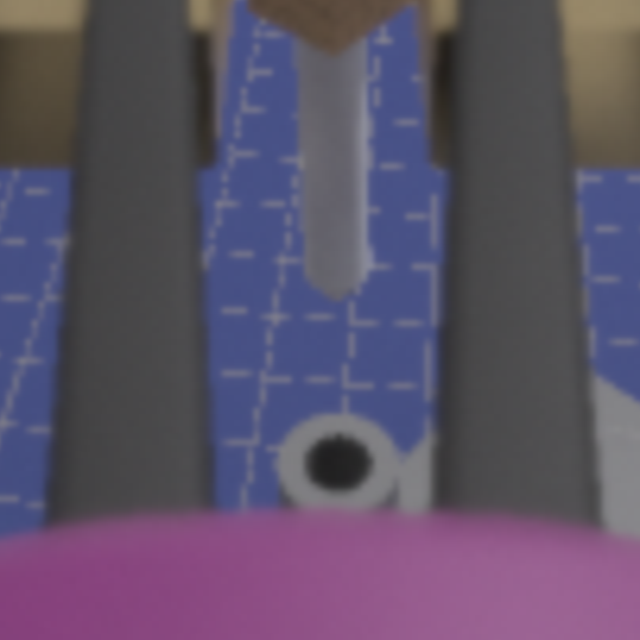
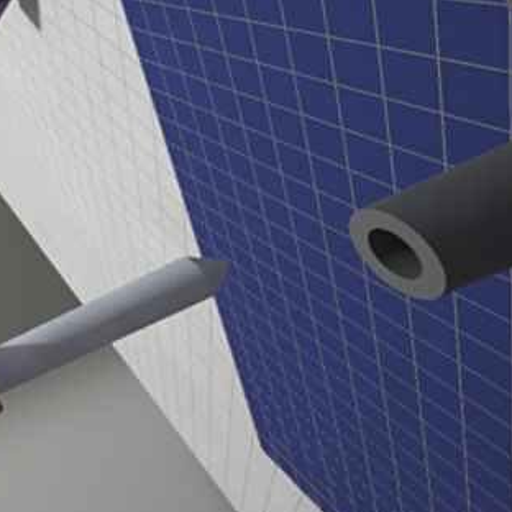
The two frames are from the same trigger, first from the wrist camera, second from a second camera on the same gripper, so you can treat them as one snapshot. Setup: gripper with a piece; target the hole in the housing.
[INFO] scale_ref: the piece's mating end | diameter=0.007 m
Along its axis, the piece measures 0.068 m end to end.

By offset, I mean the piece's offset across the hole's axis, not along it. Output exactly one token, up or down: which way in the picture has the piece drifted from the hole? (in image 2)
up

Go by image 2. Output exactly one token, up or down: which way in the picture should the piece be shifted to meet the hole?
down

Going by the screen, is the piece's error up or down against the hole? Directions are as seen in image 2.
The error is up on the screen.

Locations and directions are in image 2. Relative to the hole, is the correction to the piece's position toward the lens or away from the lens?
Toward the lens
